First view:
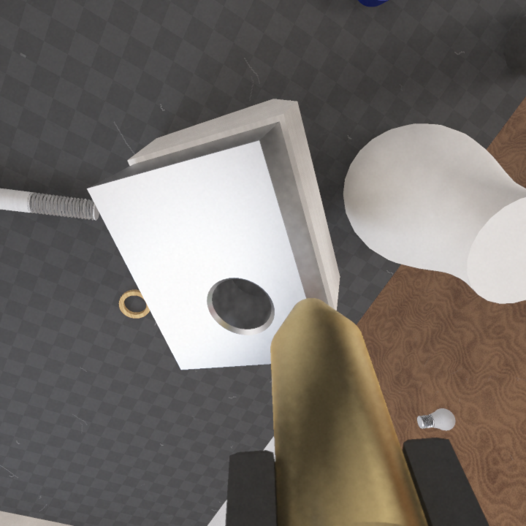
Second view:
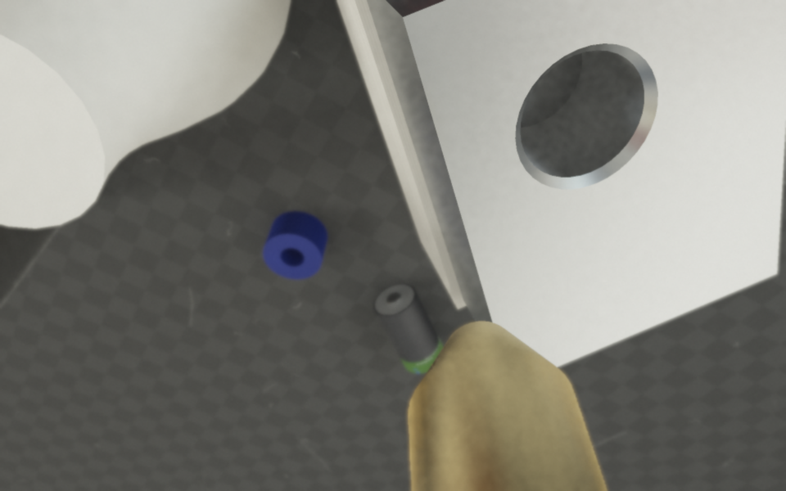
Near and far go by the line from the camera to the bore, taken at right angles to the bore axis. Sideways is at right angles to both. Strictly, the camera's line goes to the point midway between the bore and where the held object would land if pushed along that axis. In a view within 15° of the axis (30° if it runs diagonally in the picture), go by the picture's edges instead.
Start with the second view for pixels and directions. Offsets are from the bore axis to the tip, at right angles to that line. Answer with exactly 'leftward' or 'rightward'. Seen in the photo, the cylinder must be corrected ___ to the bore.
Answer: rightward
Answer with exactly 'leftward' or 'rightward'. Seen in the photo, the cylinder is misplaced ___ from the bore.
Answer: leftward
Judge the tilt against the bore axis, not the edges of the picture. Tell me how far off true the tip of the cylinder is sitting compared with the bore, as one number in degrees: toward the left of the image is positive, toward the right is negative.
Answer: -10°
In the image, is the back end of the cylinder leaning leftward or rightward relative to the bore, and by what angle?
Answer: Leftward, 10°
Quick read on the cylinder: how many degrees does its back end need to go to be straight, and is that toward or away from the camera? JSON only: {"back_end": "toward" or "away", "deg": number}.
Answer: {"back_end": "away", "deg": 10}
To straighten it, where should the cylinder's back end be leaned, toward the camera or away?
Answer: It should be leaned away from the camera.
